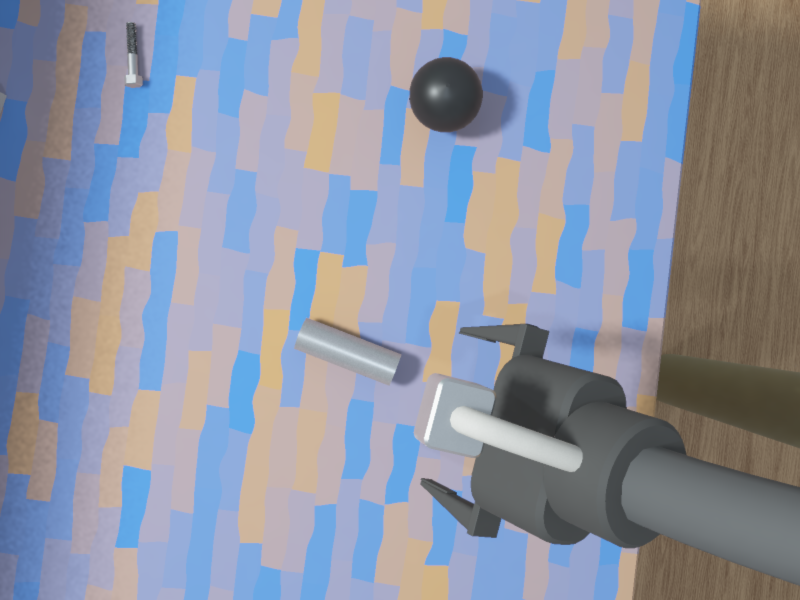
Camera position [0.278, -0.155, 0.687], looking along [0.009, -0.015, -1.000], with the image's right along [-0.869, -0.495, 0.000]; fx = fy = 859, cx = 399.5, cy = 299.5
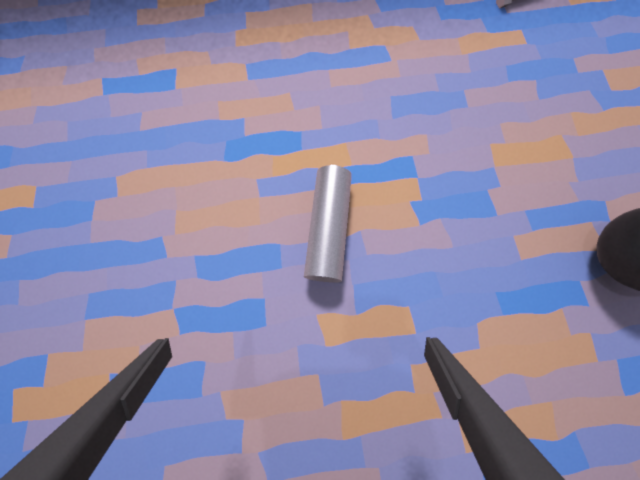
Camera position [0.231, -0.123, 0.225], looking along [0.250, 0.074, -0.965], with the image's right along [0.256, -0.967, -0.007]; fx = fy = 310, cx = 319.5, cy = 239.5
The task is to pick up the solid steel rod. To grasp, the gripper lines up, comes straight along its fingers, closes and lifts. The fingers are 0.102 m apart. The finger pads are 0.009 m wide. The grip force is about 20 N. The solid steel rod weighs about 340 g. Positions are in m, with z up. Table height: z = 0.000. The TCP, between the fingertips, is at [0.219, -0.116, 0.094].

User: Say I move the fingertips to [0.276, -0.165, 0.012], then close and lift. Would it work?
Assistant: No.

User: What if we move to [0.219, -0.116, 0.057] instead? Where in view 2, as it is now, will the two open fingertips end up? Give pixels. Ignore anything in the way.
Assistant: [204, 341] and [401, 341]

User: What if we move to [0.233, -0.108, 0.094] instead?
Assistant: [166, 308] and [411, 306]

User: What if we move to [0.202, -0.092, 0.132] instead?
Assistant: [3, 397] and [373, 396]

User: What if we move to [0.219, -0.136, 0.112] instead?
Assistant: [200, 366] and [500, 365]
